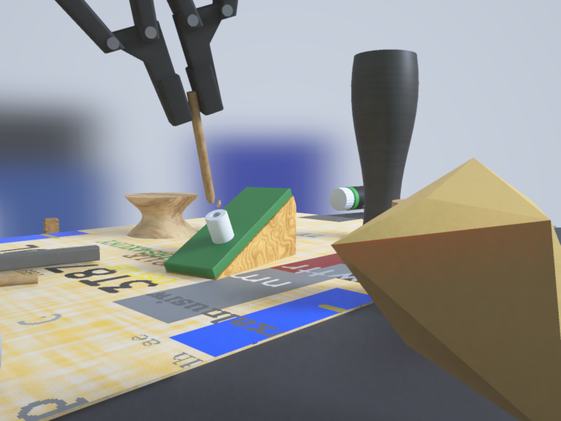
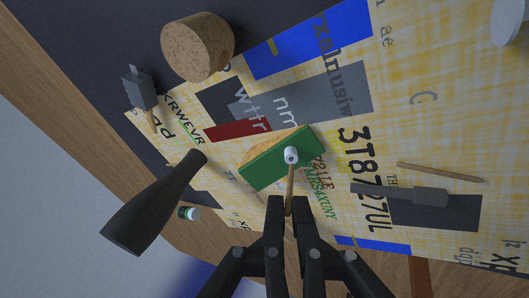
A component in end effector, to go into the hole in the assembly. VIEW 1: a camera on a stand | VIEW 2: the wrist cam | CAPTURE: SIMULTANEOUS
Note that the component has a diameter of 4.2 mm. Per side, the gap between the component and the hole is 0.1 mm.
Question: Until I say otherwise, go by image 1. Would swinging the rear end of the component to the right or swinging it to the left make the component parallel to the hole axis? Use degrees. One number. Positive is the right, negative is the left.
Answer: -7

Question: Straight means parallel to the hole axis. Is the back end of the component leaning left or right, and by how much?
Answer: Right, 7°

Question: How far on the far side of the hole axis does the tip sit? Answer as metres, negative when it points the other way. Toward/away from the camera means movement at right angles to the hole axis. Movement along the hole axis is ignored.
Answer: +0.0012

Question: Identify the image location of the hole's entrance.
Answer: (215, 214)

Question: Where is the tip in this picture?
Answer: (211, 202)

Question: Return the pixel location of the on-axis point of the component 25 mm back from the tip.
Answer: (202, 152)

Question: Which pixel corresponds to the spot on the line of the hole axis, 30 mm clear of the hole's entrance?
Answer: (197, 157)

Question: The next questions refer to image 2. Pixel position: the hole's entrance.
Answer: (291, 159)

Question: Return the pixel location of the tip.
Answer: (292, 164)

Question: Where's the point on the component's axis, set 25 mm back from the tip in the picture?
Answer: (290, 184)

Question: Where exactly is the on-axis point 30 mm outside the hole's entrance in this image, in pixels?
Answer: (294, 181)

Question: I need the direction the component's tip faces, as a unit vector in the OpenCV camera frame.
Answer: [0.17, -0.46, 0.87]

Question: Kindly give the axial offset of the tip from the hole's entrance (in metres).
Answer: 0.0062

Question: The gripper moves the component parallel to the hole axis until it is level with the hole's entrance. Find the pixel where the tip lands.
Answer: (291, 160)

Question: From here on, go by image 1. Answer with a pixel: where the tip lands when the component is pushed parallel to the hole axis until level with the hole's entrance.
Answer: (215, 213)

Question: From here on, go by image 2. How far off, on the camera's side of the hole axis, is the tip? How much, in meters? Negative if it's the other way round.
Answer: -0.0012
